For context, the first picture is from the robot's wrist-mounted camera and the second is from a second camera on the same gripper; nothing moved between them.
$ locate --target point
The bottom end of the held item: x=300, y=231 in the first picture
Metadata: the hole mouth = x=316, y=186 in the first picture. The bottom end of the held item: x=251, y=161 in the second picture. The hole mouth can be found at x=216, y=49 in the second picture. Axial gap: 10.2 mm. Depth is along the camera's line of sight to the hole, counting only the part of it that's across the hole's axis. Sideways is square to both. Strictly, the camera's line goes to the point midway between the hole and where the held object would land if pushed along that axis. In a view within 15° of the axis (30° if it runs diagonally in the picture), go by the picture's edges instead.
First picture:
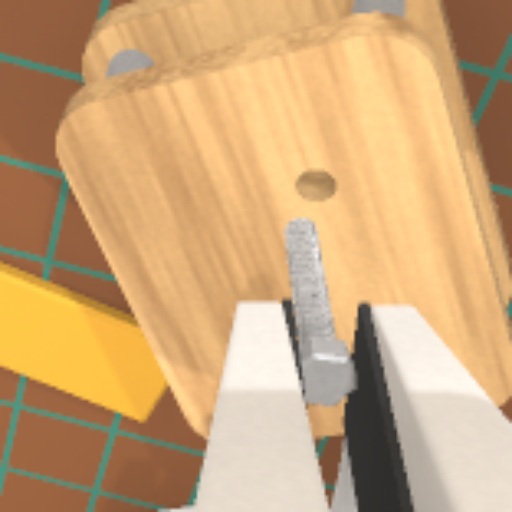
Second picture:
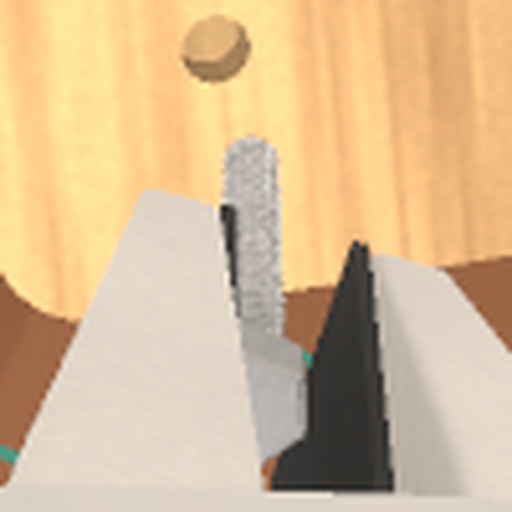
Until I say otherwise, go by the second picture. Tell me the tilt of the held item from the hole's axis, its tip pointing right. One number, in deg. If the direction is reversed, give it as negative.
11.5
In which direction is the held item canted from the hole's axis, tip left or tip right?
right
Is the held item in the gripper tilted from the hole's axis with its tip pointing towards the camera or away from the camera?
towards
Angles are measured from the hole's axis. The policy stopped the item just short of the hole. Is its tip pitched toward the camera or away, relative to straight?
Its tip is pitched toward the camera.
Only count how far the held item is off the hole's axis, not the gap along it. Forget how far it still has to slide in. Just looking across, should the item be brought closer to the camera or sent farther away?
closer
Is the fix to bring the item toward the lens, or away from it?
Toward the lens, 2.7 mm.
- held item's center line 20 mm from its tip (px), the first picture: x=320, y=364
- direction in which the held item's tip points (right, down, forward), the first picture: [0.03, -0.56, 0.83]
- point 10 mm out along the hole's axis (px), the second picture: x=245, y=107
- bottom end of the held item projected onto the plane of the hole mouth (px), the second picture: x=221, y=98
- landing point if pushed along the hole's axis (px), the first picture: x=307, y=162
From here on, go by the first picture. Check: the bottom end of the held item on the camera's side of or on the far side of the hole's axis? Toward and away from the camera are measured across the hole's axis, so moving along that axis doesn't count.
camera's side
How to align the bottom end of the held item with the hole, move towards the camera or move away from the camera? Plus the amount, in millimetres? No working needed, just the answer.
away, 2.6 mm
